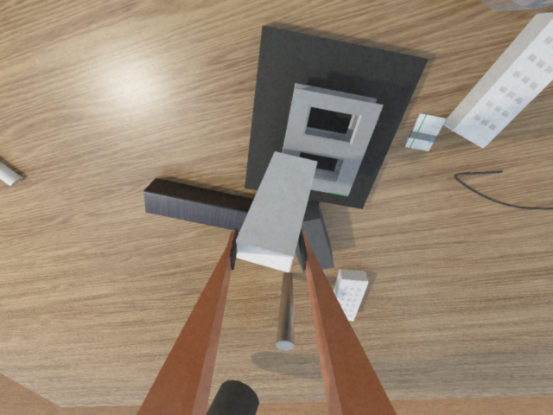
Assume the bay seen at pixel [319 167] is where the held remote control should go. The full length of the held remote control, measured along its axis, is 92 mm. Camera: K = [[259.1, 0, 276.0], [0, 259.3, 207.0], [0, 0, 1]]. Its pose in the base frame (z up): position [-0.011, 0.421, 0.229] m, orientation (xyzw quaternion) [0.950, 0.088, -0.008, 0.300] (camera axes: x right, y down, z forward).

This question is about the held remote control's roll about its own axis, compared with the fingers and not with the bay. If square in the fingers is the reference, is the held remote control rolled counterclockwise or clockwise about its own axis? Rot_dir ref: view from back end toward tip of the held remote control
Clockwise
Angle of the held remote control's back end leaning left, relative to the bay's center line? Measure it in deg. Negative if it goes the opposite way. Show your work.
Tip at (294, 165)
50 mm back along its center line: (279, 208)
If it were straight, that would be at (293, 197)
The difference has a component of 15.5 px left
At about 1.43 px/mm, that's 15.5 / 1.43 = 10.8 mm
Its back end leans asin(10.8 / 50) = 12° that way, so its tip points right
=> 12
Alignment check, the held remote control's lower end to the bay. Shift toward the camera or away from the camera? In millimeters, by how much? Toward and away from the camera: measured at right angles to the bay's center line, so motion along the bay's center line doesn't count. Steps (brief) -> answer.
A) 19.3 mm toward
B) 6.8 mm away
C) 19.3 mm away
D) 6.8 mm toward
Tip at (294, 165), bay at (319, 167)
Gap along the axis ≈ 5.1 mm
Pushed straight in, it lands at (294, 162)
Its miss has a component of 7.3 px toward the camera
Scale that way ≈ 1.07 px/mm
Offset = 7.3 / 1.07 = 6.8 mm
=> B
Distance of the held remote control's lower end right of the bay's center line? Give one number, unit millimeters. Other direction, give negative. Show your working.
Tip at (294, 165), bay at (319, 167)
Gap along the axis ≈ 5.1 mm
Pushed straight in, it lands at (294, 162)
Its miss has a component of 24.1 px left
Scale that way ≈ 1.18 px/mm
Offset = 24.1 / 1.18 = 20.4 mm
=> -20.4
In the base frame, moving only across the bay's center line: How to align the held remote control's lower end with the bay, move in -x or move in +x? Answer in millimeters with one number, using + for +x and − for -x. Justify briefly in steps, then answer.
Move right ≈ 20.5 mm, along [0.96, 0.28, 0.00]
Move away from the camera ≈ 6.9 mm, along [0.28, -0.96, 0.00]
x: 20.5 × 0.96 + 6.9 × 0.28 = 21.6 mm
=> 21.6
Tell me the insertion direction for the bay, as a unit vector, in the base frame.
[0.00, 0.00, -1.00]
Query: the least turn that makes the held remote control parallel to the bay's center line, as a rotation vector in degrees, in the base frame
[-15, 9, 0]
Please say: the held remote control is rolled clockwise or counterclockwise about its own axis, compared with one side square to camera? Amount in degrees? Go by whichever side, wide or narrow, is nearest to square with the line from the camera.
6 degrees counterclockwise
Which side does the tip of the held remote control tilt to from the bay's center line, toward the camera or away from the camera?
Toward
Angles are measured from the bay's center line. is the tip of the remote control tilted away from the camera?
no
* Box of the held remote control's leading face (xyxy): [274, 151, 316, 177]
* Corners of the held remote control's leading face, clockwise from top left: (275, 151), (316, 161), (312, 177), (274, 168)
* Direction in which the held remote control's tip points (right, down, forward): [0.25, -0.73, 0.64]
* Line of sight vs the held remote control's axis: 40 degrees
